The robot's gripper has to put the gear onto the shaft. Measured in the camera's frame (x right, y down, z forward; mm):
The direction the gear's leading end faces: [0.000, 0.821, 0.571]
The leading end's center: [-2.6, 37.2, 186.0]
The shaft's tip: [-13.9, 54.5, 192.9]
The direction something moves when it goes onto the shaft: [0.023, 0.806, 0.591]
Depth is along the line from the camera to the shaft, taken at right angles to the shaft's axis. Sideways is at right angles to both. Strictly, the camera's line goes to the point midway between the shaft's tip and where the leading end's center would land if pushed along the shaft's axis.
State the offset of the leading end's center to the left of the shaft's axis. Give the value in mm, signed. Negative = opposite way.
-12.1

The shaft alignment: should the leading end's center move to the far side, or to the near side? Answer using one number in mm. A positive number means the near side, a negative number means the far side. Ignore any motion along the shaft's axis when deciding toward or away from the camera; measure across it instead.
3.6

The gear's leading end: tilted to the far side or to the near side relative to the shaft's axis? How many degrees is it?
1° to the near side

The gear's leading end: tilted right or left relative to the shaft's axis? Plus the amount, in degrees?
1° left
